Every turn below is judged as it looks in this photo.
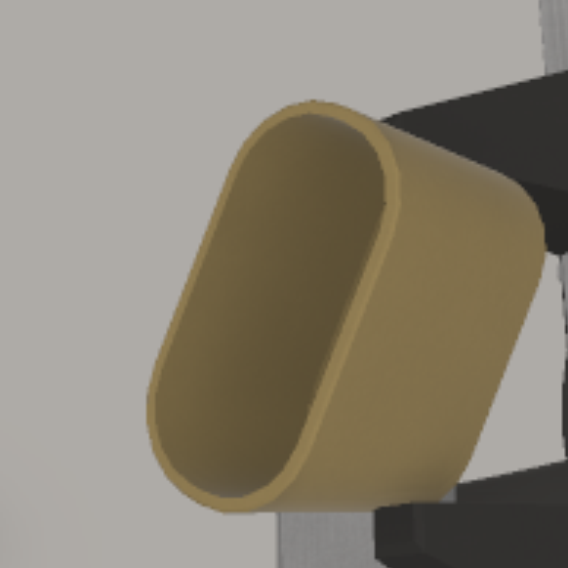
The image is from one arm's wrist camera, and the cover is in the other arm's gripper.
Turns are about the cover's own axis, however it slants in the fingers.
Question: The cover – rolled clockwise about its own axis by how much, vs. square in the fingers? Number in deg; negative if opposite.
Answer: +30
